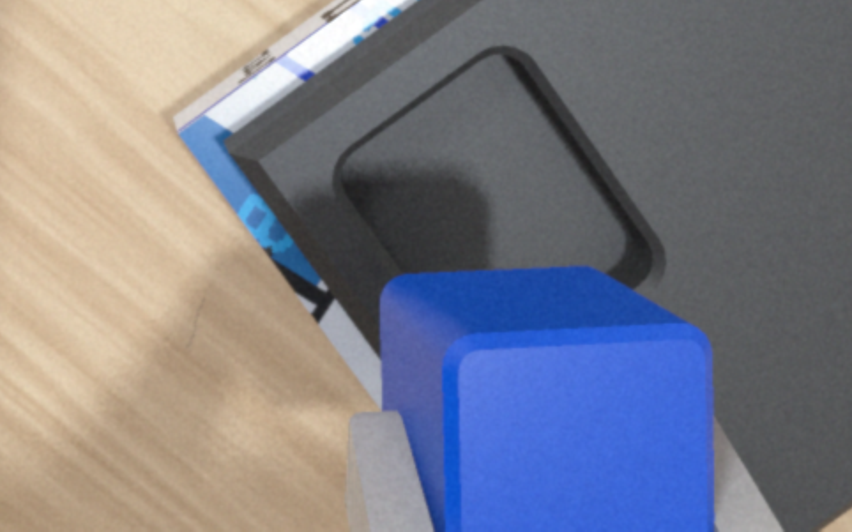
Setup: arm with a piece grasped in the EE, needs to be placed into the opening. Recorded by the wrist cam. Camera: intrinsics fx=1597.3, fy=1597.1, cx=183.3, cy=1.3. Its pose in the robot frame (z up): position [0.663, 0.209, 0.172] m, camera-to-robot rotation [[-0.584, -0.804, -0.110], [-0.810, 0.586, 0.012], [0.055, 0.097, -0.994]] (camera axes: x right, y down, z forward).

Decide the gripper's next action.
Swing the piece's back end 2 degrees to the left and 3 degrees toward the bottom of the picture, pivoting on its leading end. Twist it 34 degrees anticlockwise, as seen from its back end. Move the piece 5.4 mm to the right and 12.7 mm toward the top of the picture. Then push it straight in.
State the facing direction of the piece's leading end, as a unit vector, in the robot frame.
[-0.02, 0.07, -1.00]
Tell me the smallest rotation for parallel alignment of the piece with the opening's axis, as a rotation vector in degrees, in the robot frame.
[-4, -1, 0]
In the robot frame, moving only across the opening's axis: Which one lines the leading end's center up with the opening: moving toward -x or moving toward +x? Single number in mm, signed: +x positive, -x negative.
7.1
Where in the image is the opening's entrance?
(500, 221)
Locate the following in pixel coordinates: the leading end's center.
(495, 420)
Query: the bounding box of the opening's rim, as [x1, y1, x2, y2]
[329, 42, 668, 396]
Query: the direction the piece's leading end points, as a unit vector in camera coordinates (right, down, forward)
[-0.09, -0.04, 0.99]
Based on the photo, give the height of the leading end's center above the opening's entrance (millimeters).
20.2
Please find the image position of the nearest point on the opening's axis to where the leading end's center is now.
(559, 276)
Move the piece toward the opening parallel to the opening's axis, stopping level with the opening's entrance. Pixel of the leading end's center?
(444, 347)
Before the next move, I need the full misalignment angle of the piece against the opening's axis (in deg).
4
